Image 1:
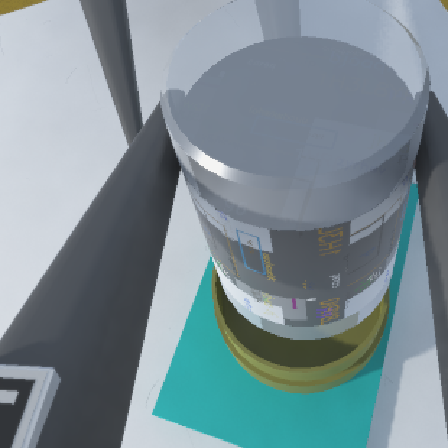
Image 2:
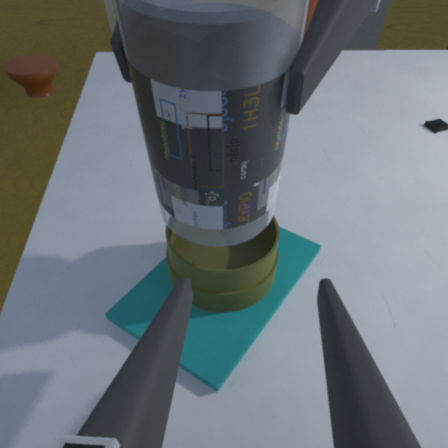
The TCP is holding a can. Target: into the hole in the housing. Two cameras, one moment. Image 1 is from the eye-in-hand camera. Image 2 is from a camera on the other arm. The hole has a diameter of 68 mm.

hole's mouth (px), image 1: (299, 279)
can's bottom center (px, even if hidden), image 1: (304, 254)
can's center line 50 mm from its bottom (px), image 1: (299, 183)
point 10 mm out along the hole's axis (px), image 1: (298, 271)
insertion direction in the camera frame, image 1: [0.09, 0.50, 0.86]
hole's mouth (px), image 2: (222, 228)
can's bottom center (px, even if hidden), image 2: (217, 204)
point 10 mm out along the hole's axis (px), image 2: (222, 216)
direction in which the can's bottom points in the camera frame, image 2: [0.00, 0.49, 0.87]
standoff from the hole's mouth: 20 mm
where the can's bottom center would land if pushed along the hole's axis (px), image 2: (217, 231)
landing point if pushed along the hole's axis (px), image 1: (304, 272)
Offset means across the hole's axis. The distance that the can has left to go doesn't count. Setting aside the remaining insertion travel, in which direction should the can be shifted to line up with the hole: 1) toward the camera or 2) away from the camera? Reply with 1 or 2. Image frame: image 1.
1
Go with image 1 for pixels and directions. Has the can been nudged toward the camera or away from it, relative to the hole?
Away from it
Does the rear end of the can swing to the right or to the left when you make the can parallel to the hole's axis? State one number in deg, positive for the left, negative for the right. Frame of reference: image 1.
-1
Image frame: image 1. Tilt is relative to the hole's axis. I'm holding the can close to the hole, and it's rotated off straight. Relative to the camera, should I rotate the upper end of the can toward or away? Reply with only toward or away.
toward
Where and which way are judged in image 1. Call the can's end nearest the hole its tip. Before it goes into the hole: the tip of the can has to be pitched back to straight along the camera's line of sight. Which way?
Away from the lens
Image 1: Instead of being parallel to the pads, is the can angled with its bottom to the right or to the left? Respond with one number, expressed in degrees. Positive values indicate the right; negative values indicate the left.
+1
